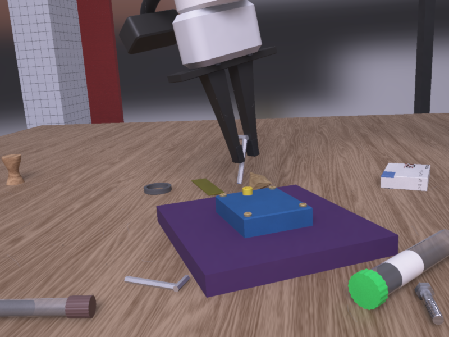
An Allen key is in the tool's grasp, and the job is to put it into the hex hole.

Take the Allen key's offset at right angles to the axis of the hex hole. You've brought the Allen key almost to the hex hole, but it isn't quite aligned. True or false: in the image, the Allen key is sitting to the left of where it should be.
True

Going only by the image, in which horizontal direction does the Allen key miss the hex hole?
Leftward

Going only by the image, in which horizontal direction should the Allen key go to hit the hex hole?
Rightward

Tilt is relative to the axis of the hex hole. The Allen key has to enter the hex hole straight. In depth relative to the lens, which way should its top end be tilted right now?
Toward the lens

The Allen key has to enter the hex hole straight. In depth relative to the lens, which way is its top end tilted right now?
Away from the lens

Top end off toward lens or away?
away

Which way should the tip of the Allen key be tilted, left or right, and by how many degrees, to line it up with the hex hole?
Right, 10 degrees

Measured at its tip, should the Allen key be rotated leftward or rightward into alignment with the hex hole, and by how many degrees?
Rightward, 10°

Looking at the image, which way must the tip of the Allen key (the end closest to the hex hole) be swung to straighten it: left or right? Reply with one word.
right
